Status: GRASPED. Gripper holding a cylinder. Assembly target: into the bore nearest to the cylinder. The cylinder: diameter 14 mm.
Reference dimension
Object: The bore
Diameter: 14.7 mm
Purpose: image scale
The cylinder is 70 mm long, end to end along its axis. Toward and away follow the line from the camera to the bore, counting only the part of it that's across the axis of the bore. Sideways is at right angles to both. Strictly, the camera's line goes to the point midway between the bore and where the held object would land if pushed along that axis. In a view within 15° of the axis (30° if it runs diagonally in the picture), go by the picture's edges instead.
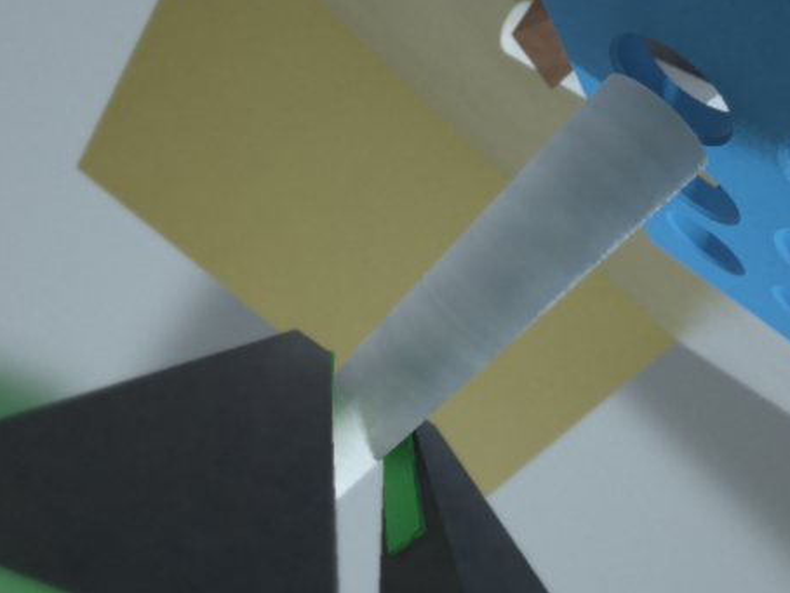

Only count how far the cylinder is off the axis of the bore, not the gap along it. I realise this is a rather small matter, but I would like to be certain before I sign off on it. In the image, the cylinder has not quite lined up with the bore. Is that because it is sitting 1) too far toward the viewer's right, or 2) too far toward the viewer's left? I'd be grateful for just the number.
1
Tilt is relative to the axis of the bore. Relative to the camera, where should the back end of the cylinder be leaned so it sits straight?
Toward the camera
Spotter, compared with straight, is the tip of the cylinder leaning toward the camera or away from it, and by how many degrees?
Toward the camera, 3.1°
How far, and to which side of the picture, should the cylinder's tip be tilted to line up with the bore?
1.5° to the left
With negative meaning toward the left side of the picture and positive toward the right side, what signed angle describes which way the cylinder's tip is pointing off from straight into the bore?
+1.5°
